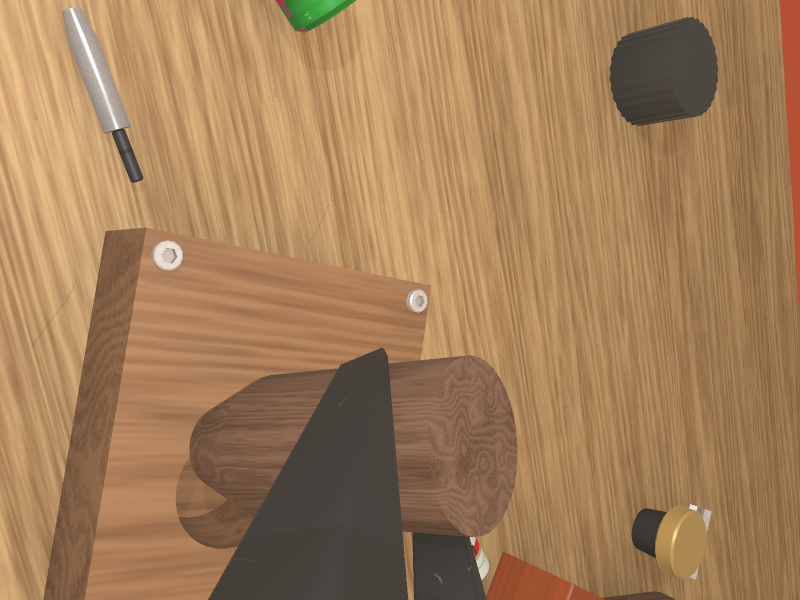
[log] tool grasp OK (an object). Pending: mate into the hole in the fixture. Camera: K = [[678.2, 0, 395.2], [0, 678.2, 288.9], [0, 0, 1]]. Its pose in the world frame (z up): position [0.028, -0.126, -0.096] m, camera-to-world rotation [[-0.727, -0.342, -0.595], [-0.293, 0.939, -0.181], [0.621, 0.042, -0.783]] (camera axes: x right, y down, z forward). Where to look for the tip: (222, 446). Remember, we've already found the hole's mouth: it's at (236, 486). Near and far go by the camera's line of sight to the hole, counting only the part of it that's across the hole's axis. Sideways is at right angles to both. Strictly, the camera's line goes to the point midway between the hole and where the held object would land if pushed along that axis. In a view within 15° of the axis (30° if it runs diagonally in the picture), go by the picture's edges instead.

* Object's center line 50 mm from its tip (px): (399, 444)
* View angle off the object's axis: 39°
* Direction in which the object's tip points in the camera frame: [-0.80, 0.14, 0.58]
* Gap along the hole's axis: 13.5 mm
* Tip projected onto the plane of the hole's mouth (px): (199, 434)
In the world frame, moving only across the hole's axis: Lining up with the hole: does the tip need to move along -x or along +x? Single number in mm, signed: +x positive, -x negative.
-14.5
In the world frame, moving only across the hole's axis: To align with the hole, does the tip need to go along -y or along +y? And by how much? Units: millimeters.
+y, 10.3 mm
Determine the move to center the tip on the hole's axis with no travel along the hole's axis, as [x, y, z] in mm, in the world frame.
[-14.5, 10.3, 0.0]
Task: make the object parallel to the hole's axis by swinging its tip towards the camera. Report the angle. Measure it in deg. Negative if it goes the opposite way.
-7
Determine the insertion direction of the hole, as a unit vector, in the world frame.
[0.00, 0.00, -1.00]
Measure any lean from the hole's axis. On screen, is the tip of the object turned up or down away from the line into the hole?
down
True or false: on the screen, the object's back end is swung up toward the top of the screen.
True
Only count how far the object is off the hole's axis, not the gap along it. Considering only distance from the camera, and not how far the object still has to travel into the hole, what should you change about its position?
Move it farther from the camera
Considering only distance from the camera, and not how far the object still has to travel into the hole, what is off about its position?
It is too close to the camera
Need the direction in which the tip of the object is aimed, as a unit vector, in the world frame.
[0.19, 0.26, -0.95]
